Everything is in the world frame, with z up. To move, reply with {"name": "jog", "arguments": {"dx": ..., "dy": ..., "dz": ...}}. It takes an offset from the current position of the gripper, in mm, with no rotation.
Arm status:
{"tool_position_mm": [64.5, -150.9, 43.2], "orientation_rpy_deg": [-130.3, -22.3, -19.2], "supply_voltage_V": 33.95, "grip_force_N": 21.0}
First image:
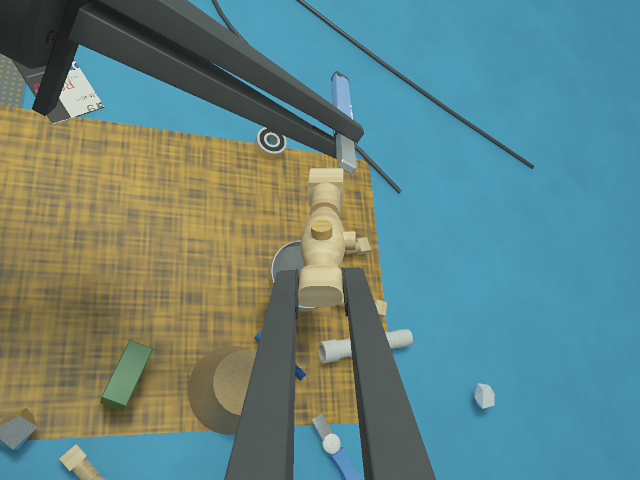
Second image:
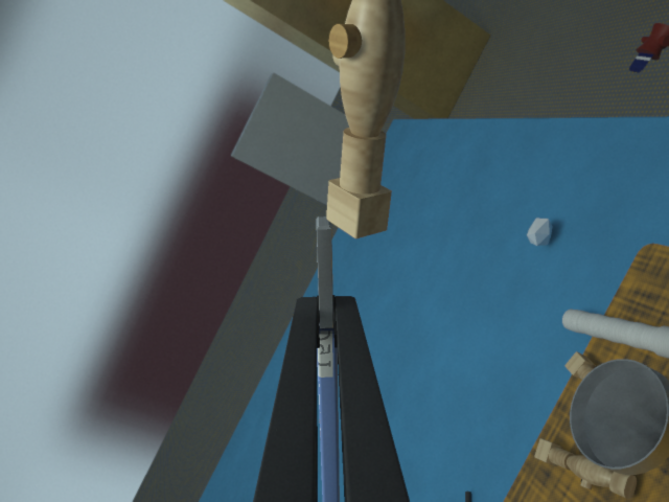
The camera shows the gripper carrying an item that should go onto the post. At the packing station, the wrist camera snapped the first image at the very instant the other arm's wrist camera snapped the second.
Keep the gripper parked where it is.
{"name": "jog", "arguments": {"dx": 0.0, "dy": 0.0, "dz": 0.0}}
